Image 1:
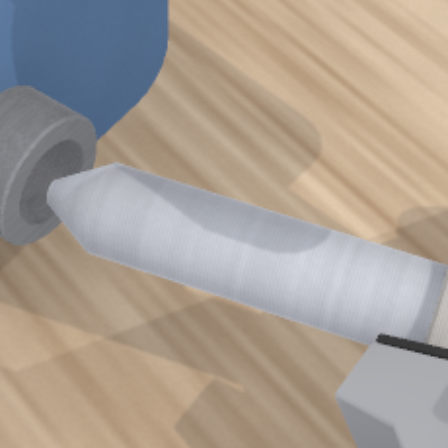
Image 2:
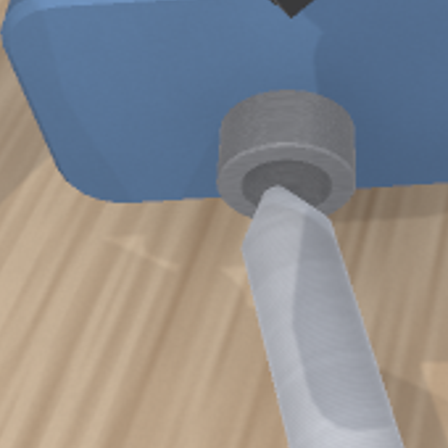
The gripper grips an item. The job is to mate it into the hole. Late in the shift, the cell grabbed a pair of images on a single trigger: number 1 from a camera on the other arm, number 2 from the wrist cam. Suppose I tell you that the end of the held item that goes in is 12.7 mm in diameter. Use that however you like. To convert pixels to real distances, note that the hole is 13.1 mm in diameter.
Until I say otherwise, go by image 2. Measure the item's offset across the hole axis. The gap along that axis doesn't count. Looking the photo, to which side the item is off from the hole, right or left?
Left
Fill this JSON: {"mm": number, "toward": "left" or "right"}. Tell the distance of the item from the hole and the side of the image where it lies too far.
{"mm": 1.7, "toward": "left"}
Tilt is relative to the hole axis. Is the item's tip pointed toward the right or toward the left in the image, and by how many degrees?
Toward the left, 14.4°
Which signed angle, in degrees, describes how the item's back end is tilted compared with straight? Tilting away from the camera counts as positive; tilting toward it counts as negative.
-1.8°
